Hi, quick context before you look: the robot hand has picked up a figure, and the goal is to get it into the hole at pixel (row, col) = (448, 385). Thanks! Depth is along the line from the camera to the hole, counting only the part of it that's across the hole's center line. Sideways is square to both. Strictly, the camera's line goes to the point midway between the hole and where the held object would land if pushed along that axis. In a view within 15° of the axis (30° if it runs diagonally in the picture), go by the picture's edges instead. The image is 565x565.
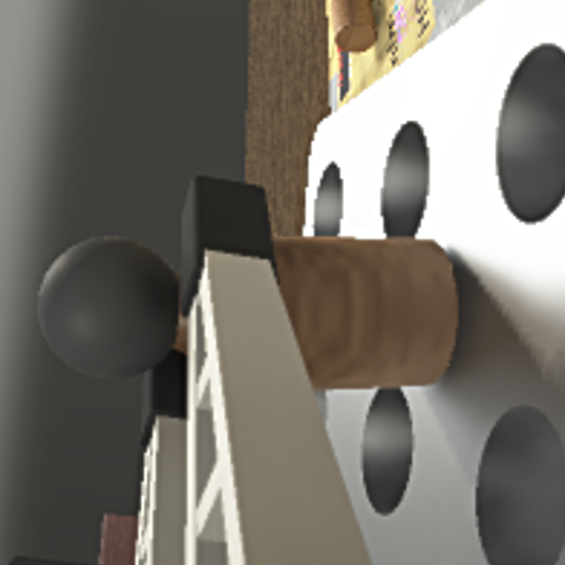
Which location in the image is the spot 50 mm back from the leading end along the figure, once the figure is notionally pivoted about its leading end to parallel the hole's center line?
[95, 284]
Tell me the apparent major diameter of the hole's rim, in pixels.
134 px
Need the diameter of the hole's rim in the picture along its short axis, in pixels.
51 px
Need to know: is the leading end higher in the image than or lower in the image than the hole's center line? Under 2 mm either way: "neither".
Higher
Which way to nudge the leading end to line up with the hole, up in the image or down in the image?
Down
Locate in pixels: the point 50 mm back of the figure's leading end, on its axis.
[93, 306]
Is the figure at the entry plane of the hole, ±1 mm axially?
Yes
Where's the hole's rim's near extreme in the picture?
[412, 454]
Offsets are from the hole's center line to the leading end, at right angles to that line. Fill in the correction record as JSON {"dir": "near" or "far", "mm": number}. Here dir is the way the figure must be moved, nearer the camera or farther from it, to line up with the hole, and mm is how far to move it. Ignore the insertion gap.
{"dir": "far", "mm": 16.7}
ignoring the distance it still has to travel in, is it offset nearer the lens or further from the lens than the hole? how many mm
nearer the lens, 16.7 mm
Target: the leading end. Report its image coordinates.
[427, 311]
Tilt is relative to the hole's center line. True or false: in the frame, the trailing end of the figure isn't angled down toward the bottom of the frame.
False
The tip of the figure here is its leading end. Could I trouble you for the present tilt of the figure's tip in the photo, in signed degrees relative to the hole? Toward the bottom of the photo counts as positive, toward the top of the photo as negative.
-4°
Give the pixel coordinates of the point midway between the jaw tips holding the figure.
[201, 274]
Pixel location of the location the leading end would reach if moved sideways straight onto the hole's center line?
[380, 448]
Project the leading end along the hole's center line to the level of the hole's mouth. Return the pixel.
[433, 311]
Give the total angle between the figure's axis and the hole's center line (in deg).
4°
